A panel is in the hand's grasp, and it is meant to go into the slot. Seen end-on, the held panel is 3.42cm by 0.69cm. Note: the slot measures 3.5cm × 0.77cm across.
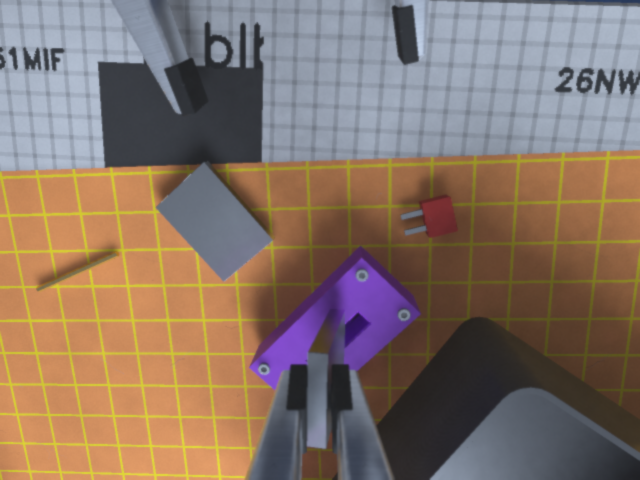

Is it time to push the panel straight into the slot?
No. Swing the panel's back end 6 deg to the right and 6 deg further from the camera, pivoting on its leading end. Roll it 43 deg clockwise, as seen from its back end. Shift the panel 2 mm further from the camera. Then push it straight in.
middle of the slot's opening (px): (338, 342)
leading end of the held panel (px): (337, 345)
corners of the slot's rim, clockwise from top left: (307, 360), (358, 312), (370, 323), (318, 370)
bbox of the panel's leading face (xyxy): [328, 308, 345, 381]
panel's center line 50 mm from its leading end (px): (317, 400)
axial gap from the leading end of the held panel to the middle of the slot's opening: 6 mm
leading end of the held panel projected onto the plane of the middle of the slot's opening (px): (337, 338)
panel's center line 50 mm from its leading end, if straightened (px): (332, 415)
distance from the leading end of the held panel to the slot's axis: 2 mm
